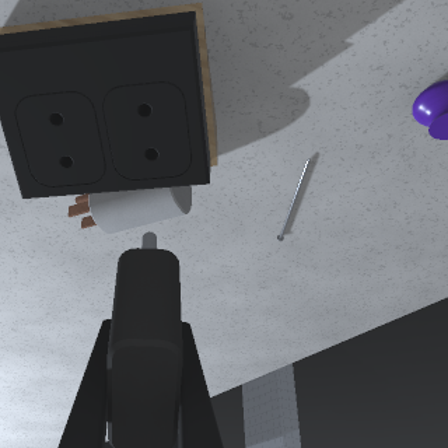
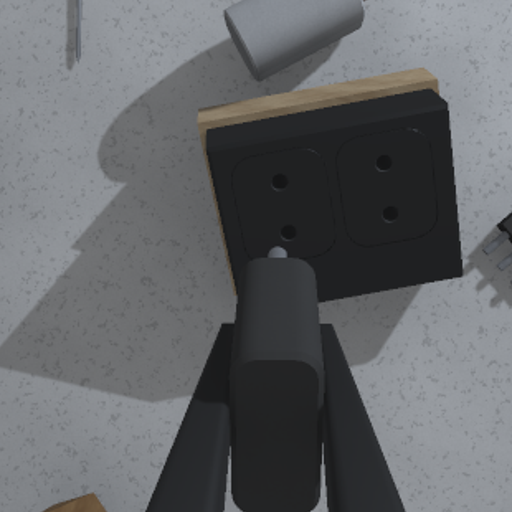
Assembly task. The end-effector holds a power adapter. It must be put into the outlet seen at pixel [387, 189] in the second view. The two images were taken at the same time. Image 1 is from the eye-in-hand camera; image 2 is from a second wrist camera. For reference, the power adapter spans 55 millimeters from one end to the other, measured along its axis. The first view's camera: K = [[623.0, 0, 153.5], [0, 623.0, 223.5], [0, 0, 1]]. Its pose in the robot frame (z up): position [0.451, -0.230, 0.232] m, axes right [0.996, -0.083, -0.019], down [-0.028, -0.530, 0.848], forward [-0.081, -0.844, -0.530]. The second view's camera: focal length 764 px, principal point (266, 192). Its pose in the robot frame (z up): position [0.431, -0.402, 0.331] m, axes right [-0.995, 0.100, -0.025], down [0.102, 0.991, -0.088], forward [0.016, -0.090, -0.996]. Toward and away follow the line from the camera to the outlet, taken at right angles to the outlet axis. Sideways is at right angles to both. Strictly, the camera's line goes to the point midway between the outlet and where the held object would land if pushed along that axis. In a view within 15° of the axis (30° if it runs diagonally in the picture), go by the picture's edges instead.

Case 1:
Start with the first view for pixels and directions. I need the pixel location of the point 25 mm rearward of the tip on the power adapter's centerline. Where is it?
(146, 316)
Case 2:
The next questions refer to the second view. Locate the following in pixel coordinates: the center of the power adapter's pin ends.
(277, 289)
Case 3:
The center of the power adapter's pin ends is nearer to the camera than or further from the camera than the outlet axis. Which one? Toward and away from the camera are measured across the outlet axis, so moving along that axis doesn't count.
nearer
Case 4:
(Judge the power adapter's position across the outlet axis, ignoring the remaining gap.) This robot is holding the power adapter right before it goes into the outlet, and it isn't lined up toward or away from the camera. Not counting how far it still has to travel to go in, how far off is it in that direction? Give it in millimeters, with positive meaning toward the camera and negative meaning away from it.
+18.1 mm
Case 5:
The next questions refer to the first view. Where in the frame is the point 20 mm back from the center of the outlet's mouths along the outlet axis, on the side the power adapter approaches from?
(50, 163)
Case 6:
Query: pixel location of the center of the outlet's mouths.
(61, 141)
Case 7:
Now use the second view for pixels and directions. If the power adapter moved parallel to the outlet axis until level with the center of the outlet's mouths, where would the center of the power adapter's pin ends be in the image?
(261, 182)
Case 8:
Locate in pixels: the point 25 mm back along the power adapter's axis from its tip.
(277, 346)
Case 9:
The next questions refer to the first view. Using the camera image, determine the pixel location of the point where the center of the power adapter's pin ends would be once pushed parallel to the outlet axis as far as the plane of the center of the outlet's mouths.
(166, 155)
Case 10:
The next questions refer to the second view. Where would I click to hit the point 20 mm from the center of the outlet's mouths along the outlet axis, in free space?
(400, 211)
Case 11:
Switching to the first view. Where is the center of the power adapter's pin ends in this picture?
(148, 263)
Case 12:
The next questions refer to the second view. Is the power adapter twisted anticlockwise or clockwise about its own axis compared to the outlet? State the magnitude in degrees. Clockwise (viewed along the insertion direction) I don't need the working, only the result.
clockwise, 10°
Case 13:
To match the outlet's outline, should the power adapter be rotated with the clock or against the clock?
against
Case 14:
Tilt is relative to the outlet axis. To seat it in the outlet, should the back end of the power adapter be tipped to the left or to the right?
right
